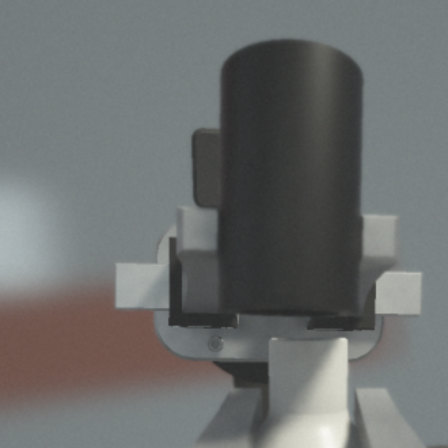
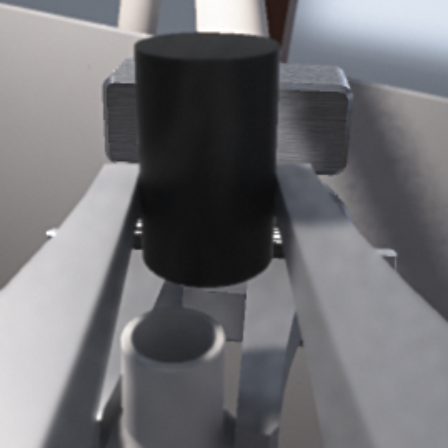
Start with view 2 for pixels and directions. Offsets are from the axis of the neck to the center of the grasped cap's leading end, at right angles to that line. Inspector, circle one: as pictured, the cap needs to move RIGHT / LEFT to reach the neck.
Left
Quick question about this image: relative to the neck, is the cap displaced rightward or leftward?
It's displaced rightward.
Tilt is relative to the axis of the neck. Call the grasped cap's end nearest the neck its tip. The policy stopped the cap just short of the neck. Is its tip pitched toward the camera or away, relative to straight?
Its tip is pitched away from the camera.
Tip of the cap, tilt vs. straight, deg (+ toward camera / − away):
-2°
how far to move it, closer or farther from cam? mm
closer, 15.1 mm
